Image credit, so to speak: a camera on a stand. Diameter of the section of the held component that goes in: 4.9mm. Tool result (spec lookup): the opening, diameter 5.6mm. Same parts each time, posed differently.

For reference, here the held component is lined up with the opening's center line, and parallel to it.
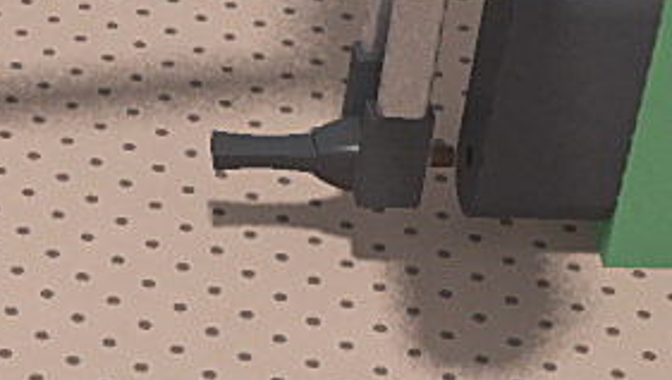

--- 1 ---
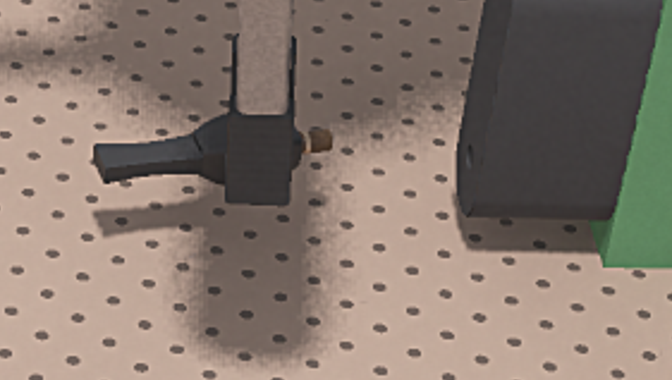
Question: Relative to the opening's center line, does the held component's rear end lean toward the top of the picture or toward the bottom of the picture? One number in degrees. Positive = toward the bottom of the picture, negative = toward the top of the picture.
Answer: +7
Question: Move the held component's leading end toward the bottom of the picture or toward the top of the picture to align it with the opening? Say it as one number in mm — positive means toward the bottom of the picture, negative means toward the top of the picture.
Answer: +2.9
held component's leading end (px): (329, 140)
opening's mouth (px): (469, 156)
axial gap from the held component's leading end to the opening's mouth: 29.9 mm

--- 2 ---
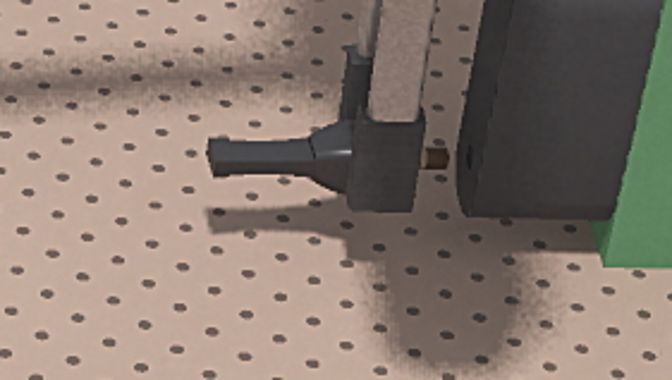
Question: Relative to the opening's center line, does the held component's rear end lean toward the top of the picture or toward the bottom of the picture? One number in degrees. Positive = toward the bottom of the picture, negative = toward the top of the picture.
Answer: +1
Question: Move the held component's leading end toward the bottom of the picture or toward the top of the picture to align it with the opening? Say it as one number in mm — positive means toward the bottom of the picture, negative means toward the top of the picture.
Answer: -0.4
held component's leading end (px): (445, 158)
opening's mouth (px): (469, 156)
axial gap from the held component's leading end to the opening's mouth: 4.7 mm

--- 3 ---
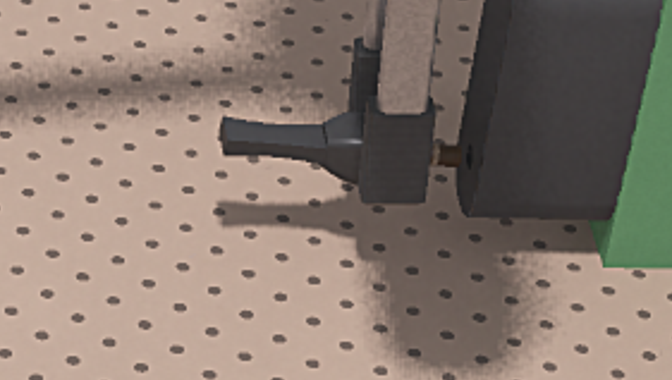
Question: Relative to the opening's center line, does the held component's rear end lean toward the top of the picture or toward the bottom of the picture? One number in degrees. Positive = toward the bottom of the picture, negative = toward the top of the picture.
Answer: -3
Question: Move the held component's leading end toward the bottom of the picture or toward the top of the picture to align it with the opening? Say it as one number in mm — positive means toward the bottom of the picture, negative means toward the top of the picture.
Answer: 0.0
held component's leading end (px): (458, 156)
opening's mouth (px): (469, 156)
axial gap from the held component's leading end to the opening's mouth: 2.4 mm

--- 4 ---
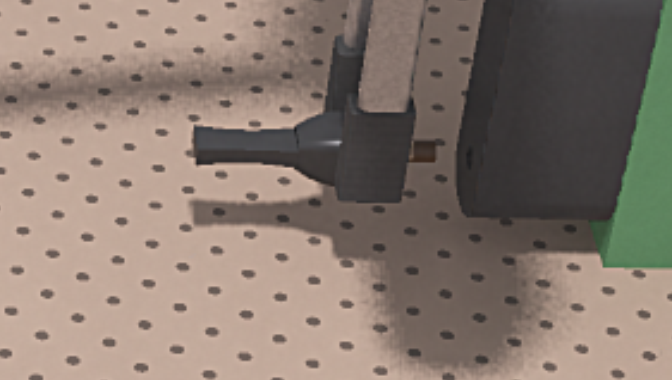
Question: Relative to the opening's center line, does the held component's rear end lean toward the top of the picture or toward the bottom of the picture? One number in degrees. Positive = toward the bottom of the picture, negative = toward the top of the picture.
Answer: 0
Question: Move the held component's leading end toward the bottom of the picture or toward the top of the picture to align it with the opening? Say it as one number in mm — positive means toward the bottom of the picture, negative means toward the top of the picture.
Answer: +1.0
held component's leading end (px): (434, 151)
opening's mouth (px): (469, 156)
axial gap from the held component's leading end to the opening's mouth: 7.9 mm

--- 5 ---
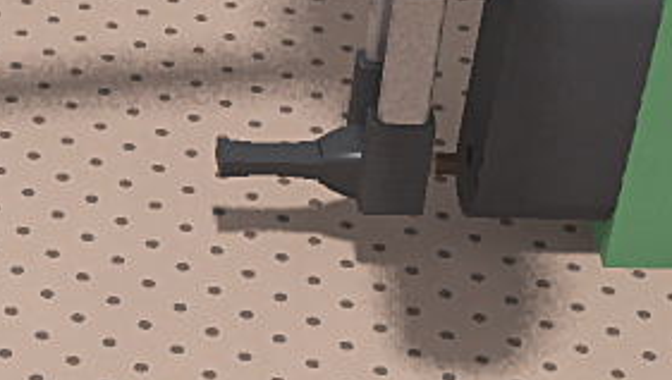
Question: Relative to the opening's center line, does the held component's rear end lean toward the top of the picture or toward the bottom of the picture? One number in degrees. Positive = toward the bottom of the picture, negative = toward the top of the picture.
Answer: 0
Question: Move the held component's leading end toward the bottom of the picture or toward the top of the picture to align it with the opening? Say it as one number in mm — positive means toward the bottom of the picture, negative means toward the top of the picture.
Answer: -1.6
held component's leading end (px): (456, 163)
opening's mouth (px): (469, 156)
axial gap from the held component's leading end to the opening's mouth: 2.7 mm

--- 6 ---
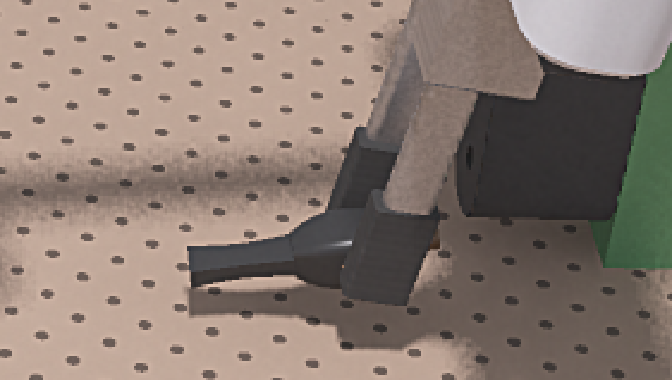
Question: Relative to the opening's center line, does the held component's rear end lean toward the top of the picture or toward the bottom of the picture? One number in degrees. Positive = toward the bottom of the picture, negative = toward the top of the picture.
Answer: +8
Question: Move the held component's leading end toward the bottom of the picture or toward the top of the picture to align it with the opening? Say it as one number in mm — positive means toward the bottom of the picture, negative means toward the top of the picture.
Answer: -17.4
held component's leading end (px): (438, 237)
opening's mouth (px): (469, 156)
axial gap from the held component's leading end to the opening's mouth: 11.5 mm

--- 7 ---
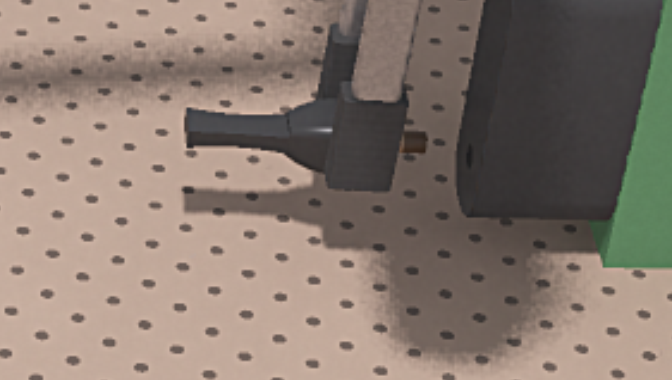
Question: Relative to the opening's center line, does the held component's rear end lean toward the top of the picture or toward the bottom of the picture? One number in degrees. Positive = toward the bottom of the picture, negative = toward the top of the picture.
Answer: -2
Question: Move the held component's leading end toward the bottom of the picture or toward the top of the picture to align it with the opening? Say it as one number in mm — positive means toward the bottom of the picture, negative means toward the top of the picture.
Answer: +2.9
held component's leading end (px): (425, 142)
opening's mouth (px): (469, 156)
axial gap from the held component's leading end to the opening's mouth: 9.6 mm
